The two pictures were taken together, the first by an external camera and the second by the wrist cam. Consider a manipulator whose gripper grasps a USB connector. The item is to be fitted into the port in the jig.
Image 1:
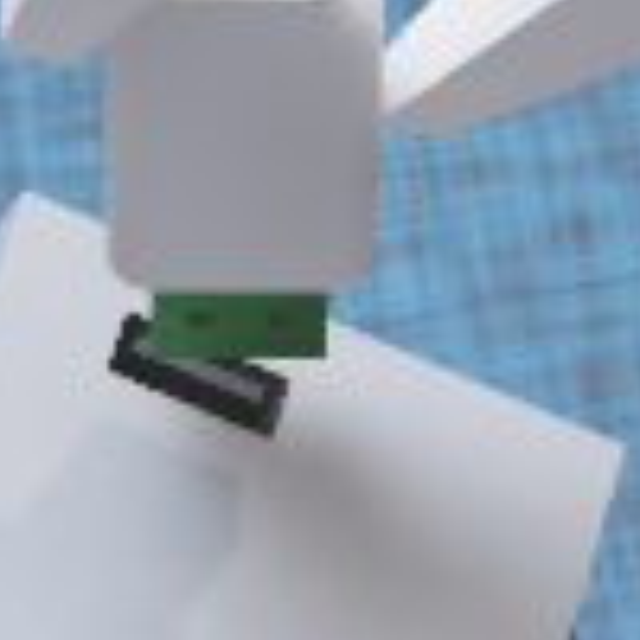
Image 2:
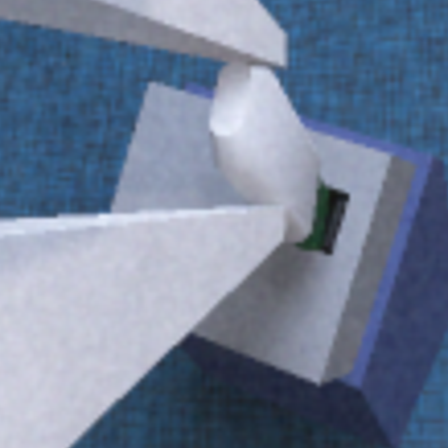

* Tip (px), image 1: (238, 332)
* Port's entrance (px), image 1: (199, 375)
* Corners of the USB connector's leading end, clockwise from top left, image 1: (150, 304), (325, 303), (326, 360), (150, 361)
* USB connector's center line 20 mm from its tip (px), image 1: (240, 188)
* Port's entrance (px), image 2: (328, 221)
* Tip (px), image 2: (313, 219)
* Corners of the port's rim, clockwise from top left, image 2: (326, 186), (350, 194), (331, 256), (307, 248)
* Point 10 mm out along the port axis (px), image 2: (310, 219)
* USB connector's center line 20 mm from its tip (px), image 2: (284, 177)
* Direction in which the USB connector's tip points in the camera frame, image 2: [0.18, 0.40, 0.90]
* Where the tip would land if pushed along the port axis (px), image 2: (328, 221)
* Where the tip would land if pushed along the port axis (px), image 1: (200, 377)
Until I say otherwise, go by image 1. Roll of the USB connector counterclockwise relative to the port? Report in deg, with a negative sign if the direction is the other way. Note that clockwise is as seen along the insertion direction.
+16
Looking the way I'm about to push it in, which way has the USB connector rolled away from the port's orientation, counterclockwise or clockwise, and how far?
Counterclockwise, 16°.
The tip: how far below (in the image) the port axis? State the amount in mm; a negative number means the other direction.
+0.1
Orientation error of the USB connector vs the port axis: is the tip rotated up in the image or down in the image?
Down
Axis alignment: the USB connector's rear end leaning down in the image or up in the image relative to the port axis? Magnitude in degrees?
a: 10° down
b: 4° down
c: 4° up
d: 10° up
c
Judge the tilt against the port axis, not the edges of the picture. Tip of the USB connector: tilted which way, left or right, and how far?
19° to the right
